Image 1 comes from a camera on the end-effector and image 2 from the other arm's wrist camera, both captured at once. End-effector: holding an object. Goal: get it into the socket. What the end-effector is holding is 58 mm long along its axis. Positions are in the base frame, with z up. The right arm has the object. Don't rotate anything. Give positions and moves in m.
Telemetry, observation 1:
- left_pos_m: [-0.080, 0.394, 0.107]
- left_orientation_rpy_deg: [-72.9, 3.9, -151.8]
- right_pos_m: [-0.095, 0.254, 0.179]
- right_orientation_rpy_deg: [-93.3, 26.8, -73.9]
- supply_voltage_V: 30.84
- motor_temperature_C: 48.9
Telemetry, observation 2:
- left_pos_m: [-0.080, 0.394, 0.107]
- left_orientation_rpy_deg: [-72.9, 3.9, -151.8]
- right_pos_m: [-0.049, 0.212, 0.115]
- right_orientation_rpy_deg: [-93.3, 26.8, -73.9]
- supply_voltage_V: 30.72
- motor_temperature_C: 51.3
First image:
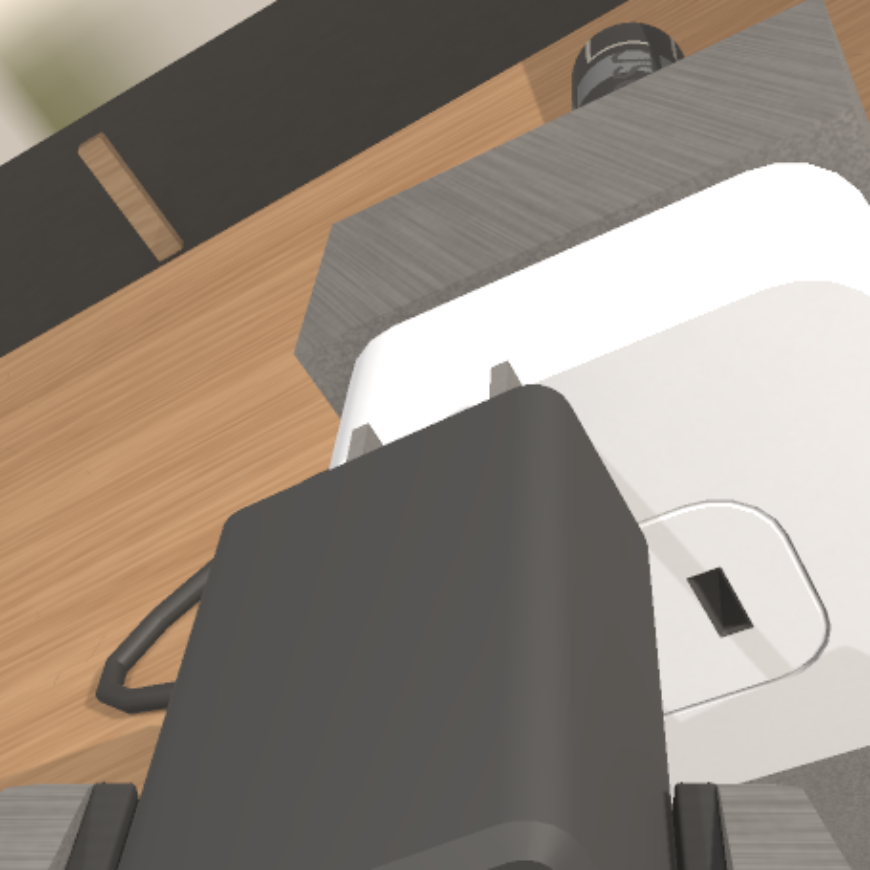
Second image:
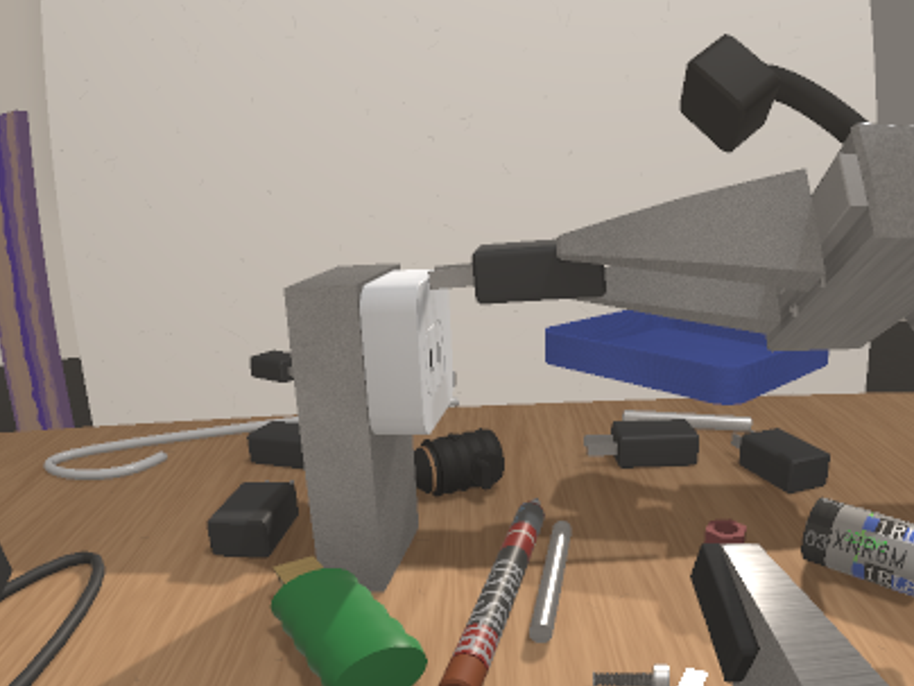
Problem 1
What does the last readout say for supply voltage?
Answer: 30.72 V
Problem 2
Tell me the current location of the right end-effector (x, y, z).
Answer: [-0.049, 0.212, 0.115]
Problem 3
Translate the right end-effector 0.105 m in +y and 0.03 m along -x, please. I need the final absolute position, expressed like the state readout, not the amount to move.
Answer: [-0.079, 0.317, 0.115]
